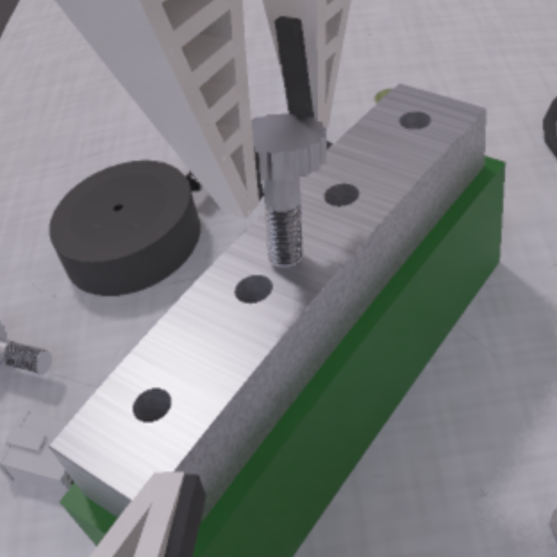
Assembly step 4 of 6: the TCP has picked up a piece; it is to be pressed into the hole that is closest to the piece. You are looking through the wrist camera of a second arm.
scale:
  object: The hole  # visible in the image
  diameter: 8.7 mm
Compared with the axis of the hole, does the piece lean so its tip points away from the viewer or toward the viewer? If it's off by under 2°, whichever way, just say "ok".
Toward

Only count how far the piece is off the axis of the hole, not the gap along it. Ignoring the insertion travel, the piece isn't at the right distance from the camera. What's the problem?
It's too far from the camera.

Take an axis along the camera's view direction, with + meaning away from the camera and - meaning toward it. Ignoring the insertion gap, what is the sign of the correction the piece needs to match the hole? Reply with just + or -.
-

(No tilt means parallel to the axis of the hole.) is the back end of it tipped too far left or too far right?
right

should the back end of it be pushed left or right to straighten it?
left
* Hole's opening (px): x=253, y=289
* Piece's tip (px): x=285, y=258
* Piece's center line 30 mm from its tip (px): x=279, y=136
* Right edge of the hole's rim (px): x=272, y=284
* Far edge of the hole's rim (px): x=250, y=275
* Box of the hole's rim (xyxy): [234, 274, 273, 303]

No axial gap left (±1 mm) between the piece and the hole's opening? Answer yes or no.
Yes
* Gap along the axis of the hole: 0.9 mm
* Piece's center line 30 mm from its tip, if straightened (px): x=263, y=151
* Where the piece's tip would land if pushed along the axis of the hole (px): x=286, y=260
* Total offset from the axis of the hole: 10.4 mm
